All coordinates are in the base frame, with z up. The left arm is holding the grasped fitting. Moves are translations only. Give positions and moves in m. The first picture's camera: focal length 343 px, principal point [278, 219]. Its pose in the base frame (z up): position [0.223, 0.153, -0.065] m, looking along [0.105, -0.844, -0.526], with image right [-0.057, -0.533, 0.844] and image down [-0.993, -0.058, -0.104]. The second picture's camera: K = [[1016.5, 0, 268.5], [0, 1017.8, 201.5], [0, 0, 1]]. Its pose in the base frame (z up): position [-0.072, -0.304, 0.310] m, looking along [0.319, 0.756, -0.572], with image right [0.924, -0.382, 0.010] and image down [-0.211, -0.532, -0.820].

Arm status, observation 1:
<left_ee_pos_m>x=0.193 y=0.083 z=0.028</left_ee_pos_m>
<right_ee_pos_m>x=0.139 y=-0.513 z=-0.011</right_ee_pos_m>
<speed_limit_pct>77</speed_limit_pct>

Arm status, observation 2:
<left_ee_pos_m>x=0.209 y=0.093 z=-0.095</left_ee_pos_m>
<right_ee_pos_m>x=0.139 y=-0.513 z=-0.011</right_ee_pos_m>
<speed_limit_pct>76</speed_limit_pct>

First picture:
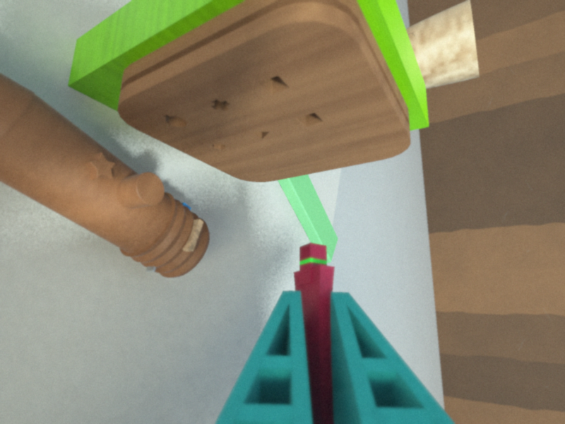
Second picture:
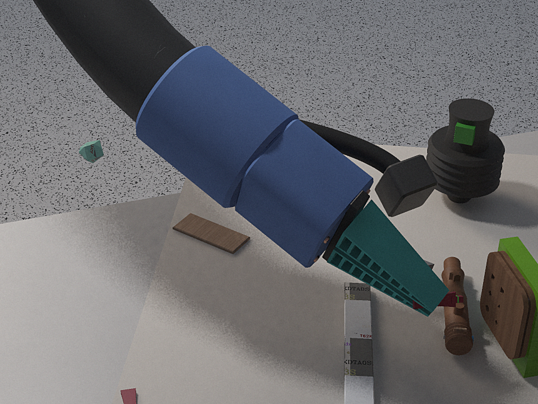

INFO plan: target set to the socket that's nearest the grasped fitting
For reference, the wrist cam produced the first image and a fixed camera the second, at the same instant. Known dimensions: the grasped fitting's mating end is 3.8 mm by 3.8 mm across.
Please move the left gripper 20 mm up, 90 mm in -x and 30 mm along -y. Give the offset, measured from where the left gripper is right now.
x=-0.090 y=-0.030 z=0.020

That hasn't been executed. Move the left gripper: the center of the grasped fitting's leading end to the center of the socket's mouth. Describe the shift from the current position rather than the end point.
x=0.027 y=-0.003 z=0.000
